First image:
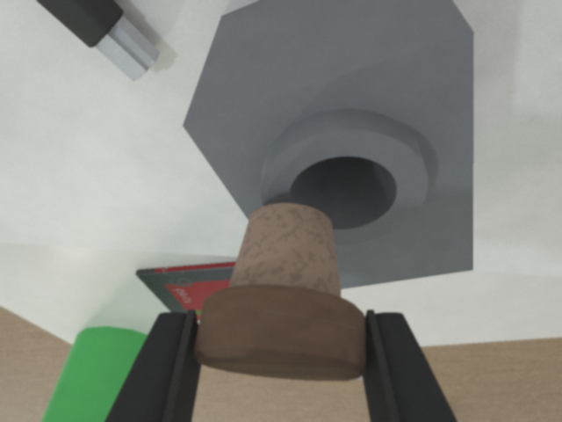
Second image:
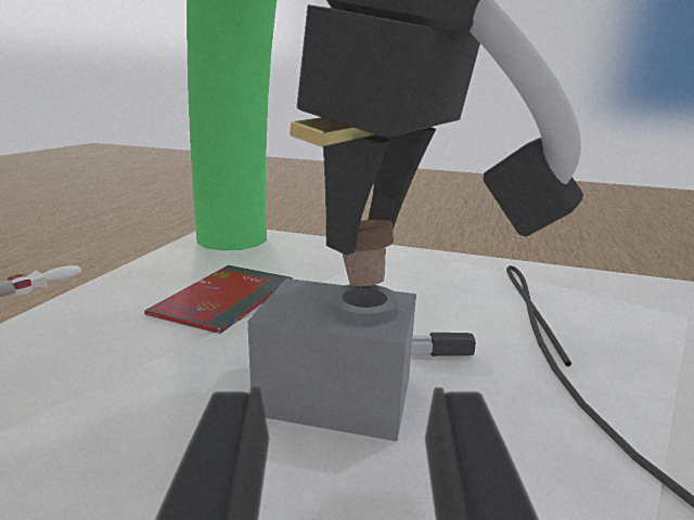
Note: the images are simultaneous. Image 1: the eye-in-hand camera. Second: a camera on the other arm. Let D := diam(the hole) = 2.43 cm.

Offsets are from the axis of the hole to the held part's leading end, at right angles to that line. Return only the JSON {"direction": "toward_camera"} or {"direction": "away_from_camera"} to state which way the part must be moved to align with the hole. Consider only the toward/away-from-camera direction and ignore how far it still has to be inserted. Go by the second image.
{"direction": "toward_camera"}
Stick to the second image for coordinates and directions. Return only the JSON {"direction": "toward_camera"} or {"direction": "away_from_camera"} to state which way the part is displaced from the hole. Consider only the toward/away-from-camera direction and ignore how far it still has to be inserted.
{"direction": "away_from_camera"}
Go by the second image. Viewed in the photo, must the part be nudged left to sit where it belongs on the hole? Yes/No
Yes
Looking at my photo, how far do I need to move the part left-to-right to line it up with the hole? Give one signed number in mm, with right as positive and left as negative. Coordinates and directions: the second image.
-0.8 mm
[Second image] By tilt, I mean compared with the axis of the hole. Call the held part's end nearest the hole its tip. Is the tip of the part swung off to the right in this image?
Yes.
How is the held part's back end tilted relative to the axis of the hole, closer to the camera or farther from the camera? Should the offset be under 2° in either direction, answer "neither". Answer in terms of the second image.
Farther
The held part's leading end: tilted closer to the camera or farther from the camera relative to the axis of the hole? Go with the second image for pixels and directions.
Closer
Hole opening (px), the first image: (342, 196)
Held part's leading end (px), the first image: (290, 224)
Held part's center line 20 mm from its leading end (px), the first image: (283, 309)
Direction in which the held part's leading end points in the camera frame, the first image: [0.08, -0.87, 0.49]
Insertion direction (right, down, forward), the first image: [0.04, -0.76, 0.65]
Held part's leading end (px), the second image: (366, 281)
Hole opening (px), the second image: (364, 297)
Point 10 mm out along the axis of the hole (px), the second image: (365, 279)
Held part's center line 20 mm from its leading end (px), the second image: (363, 245)
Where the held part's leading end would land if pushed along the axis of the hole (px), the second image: (366, 287)
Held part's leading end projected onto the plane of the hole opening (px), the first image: (290, 212)
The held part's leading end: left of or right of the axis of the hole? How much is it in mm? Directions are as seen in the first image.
12.1 mm left
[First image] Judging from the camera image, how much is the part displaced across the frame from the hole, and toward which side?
12.1 mm toward the left
